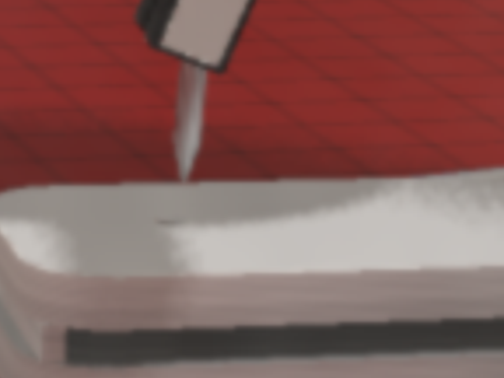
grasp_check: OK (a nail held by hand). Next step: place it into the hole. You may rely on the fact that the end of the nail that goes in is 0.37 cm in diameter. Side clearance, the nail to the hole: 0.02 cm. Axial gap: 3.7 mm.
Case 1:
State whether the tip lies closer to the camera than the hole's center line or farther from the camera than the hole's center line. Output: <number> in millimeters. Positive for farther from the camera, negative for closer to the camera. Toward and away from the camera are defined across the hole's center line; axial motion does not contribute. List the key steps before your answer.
Tip at (183, 181), hole at (172, 220)
Gap along the axis ≈ 3.7 mm
Pushed straight in, it lands at (182, 207)
Its miss has a component of 13.4 px farther from the camera
Scale that way ≈ 1.86 px/mm
Offset = 13.4 / 1.86 = 7.2 mm
=> 7.2
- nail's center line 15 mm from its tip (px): (192, 72)
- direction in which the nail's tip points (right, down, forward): [-0.09, 0.99, 0.11]
